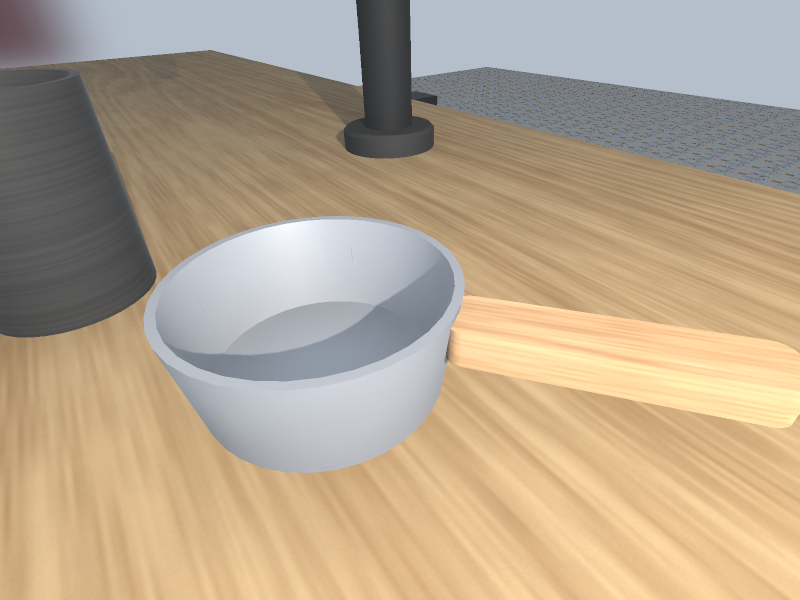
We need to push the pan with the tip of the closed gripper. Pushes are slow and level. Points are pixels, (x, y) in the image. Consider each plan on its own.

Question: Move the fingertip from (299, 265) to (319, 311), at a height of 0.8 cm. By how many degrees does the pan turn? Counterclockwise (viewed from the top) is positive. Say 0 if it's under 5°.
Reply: 0

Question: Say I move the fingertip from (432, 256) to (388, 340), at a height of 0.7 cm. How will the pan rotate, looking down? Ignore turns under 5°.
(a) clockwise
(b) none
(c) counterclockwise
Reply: a

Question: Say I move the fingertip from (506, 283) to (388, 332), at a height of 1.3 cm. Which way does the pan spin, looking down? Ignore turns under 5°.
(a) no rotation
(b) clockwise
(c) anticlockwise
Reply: a

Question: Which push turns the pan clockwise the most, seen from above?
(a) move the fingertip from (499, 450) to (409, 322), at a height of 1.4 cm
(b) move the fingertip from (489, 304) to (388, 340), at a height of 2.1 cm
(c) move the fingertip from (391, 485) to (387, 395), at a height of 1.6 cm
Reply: (b)

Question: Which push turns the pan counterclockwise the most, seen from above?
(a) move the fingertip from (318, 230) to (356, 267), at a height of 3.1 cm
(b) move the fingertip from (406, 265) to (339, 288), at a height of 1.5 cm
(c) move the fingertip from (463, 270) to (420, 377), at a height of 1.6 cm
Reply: (b)
